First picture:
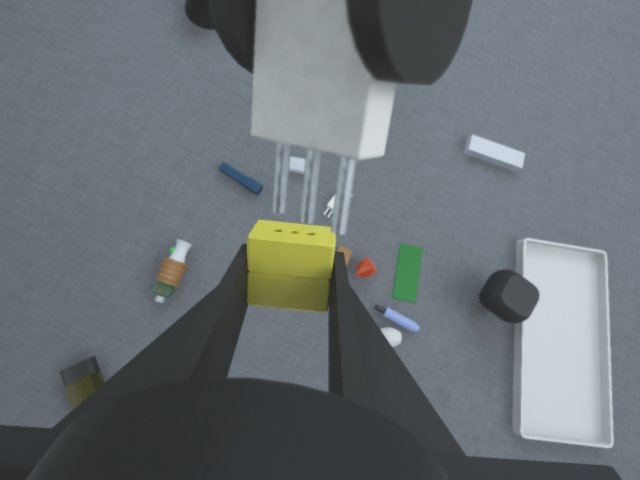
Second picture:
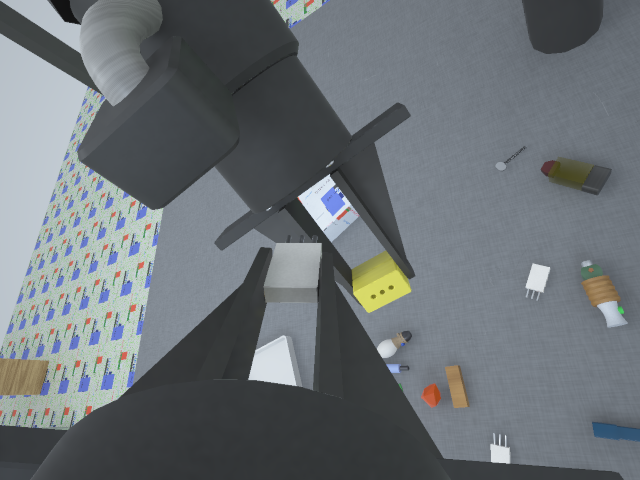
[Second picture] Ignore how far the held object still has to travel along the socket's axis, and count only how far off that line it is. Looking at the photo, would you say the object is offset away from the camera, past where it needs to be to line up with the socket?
No
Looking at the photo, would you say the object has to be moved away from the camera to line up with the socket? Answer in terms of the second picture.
Yes
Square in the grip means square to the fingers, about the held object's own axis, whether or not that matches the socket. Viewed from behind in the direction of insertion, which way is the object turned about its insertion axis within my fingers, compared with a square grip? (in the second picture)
Anticlockwise
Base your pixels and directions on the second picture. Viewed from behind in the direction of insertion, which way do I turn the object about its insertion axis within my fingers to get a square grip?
Clockwise
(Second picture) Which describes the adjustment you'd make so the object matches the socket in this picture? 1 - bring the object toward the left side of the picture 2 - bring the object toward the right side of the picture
2
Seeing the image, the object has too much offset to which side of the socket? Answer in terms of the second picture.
The left
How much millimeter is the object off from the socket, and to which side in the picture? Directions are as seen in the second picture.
34 mm to the left
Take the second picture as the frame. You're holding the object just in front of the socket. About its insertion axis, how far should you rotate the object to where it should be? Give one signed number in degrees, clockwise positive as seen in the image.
-33°
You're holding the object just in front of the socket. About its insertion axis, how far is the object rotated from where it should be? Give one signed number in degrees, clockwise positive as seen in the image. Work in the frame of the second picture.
+33°
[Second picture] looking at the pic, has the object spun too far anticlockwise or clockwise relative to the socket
clockwise
